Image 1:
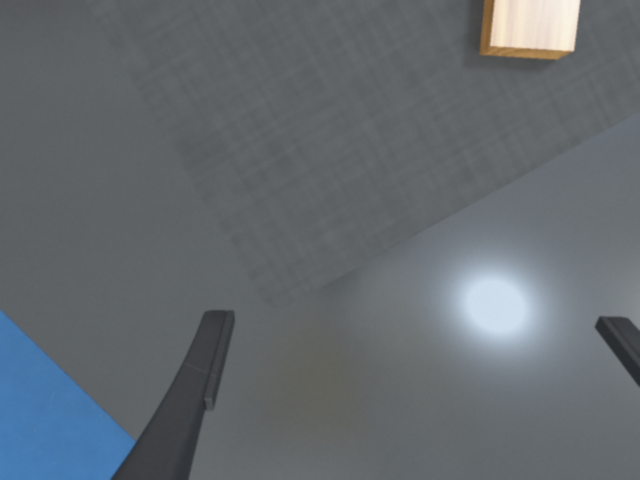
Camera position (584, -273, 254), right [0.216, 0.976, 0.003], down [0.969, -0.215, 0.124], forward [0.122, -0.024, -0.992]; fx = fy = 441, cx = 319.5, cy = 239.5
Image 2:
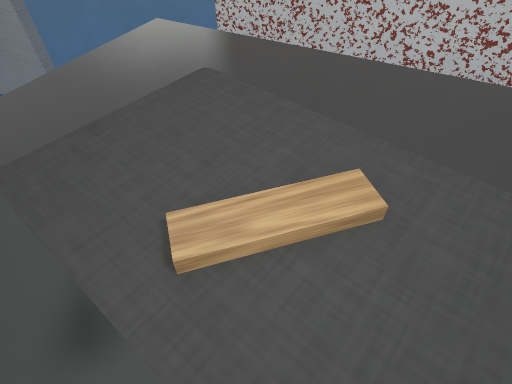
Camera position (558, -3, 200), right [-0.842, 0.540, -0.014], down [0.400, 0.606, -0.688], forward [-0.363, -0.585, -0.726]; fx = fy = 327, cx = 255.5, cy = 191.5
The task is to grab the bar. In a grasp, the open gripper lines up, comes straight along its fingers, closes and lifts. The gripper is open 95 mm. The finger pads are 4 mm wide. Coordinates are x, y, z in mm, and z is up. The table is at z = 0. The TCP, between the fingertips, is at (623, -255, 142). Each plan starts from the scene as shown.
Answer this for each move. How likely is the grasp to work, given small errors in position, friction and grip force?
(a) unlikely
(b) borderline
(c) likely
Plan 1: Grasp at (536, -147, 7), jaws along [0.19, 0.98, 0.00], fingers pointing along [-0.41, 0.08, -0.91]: b
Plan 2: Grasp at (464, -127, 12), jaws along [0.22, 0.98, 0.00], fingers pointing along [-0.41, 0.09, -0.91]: c
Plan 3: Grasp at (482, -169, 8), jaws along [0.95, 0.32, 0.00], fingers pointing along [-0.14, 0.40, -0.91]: a
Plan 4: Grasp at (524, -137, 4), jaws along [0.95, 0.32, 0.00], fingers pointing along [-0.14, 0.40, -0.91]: a
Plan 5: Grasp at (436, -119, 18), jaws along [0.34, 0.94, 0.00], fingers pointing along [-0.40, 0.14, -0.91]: a
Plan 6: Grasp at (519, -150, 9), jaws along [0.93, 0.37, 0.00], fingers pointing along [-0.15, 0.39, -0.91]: a
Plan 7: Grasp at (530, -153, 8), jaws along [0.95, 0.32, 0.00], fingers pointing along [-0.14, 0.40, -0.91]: a
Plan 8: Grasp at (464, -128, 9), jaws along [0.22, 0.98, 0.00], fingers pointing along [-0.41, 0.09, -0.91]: c
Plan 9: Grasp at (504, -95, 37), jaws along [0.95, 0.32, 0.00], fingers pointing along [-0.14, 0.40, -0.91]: a
